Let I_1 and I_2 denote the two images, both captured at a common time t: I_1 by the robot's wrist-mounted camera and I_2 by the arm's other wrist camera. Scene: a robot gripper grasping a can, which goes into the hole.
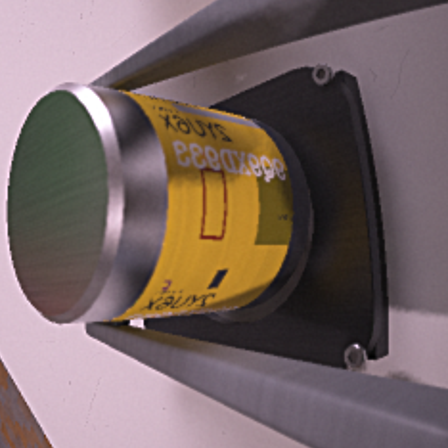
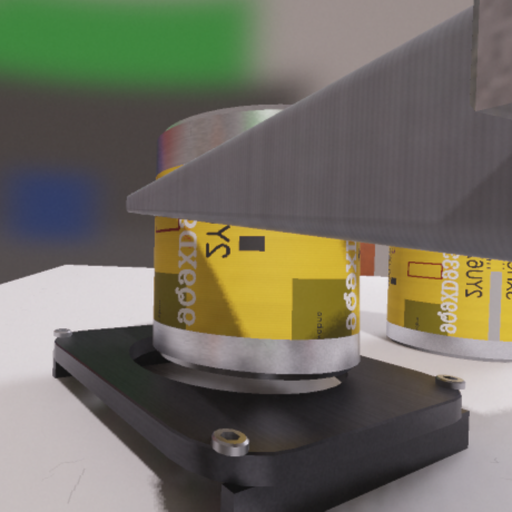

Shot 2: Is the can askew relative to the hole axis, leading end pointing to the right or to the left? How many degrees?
1° right
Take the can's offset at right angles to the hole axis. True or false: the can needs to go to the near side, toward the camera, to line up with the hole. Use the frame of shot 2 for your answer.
False
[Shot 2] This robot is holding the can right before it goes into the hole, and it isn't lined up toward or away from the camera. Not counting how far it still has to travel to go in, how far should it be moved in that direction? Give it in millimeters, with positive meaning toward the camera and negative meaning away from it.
-2.1 mm
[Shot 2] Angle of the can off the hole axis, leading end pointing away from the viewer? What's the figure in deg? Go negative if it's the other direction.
-3
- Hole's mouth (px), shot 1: [229, 223]
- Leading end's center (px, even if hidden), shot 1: [238, 213]
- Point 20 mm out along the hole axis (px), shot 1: [185, 221]
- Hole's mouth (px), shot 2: [231, 355]
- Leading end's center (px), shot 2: [249, 353]
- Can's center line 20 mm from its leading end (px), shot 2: [250, 285]
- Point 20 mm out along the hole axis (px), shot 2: [234, 289]
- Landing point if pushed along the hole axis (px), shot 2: [249, 358]
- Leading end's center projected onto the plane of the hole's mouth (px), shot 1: [241, 213]
